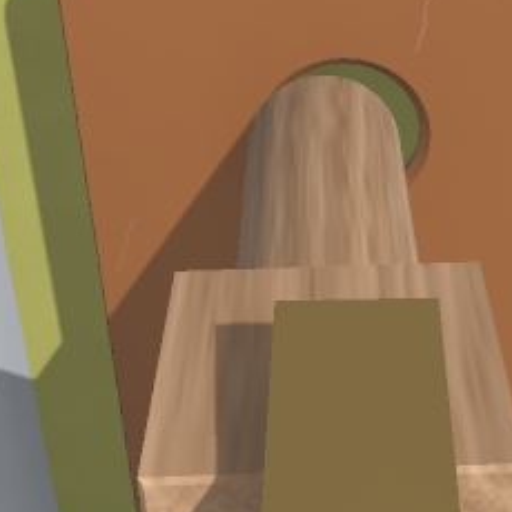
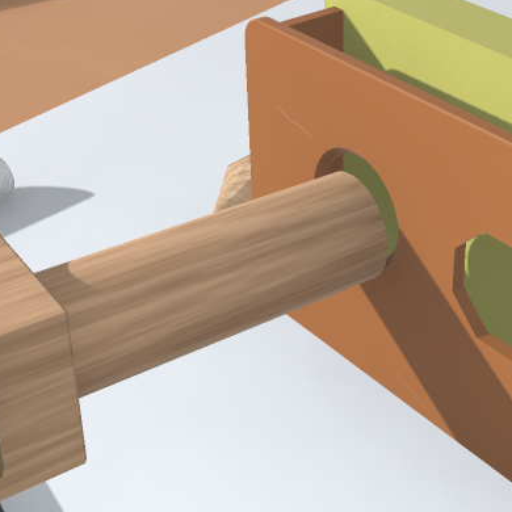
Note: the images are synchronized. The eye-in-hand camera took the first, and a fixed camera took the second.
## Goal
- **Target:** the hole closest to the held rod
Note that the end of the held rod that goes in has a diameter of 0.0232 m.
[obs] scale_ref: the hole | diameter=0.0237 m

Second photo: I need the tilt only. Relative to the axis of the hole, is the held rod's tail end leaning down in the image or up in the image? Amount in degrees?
Up, 3°
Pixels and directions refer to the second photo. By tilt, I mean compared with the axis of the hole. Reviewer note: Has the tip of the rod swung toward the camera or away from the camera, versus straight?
The tip has swung 3° toward the camera.
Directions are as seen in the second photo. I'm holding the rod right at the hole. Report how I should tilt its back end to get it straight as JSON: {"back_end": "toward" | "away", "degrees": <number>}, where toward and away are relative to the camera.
{"back_end": "toward", "degrees": 3}
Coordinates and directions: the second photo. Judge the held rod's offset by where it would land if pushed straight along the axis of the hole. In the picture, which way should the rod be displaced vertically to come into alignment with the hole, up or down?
Up
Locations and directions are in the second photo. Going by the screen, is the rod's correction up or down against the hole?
The correction is up on the screen.
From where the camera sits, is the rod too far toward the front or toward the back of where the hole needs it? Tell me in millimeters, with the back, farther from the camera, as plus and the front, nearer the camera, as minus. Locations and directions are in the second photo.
+1.3 mm
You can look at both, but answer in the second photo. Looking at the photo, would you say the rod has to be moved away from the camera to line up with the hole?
No
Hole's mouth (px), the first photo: [344, 138]
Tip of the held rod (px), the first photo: [324, 146]
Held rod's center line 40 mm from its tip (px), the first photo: [328, 271]
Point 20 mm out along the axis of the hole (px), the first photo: [346, 203]
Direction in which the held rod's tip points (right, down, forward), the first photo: [-0.05, -0.50, 0.87]
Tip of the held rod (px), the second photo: [353, 225]
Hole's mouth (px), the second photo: [354, 209]
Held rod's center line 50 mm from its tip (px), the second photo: [130, 308]
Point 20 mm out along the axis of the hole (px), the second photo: [276, 243]
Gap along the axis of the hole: 1.0 mm
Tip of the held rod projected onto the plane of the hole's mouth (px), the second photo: [357, 223]
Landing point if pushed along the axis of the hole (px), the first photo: [324, 143]
